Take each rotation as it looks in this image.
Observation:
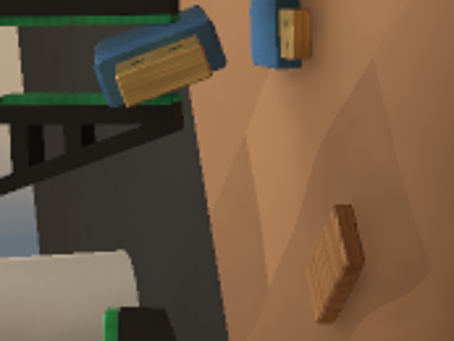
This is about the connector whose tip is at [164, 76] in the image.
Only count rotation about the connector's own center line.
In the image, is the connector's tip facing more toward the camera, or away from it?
toward
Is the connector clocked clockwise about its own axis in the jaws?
no
